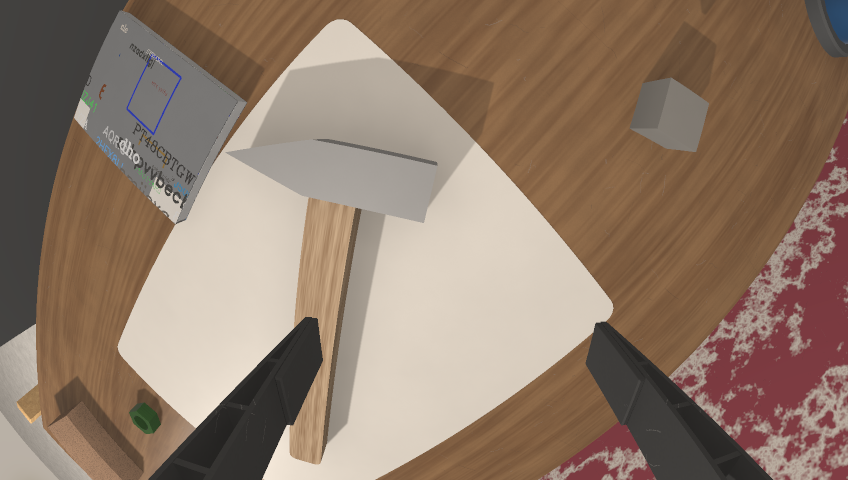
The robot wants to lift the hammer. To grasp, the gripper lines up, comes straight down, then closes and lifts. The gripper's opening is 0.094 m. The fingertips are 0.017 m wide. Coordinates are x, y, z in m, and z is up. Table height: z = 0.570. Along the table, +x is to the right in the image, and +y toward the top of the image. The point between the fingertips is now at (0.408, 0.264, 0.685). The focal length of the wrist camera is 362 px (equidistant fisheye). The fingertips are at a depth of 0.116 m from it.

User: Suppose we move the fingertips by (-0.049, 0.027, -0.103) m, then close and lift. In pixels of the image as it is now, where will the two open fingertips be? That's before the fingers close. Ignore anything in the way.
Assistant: (291, 206) and (446, 208)

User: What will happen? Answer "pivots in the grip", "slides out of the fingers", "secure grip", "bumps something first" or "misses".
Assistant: secure grip

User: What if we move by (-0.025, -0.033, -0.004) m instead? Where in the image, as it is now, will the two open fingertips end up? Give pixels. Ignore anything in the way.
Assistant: (276, 397) and (508, 410)

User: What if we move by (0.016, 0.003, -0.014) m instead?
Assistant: (372, 313) and (613, 314)
